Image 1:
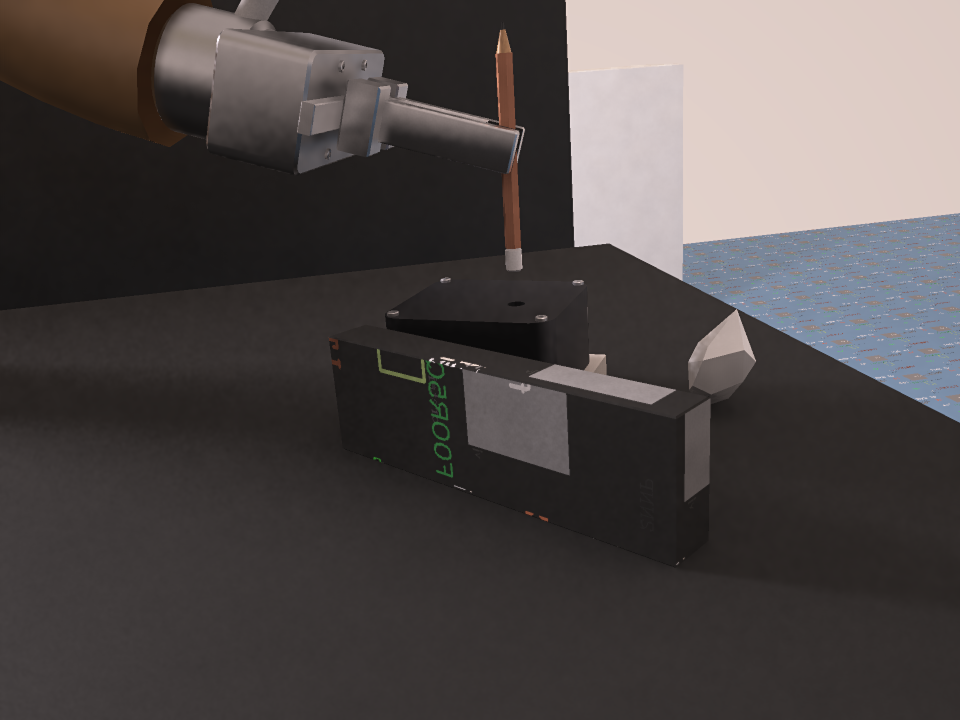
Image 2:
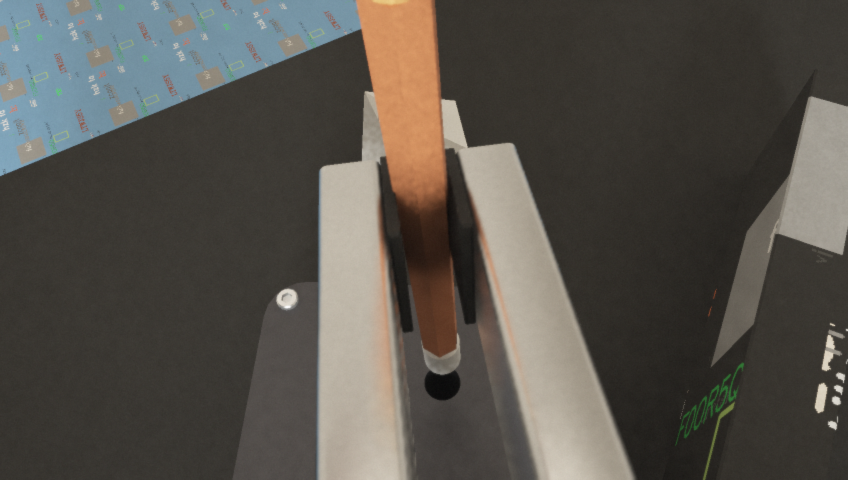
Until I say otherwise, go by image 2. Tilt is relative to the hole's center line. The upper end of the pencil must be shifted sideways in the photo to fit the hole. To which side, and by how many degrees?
Right, 2°

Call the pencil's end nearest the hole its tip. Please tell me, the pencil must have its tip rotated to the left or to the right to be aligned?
To the left.

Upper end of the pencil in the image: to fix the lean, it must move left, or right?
right
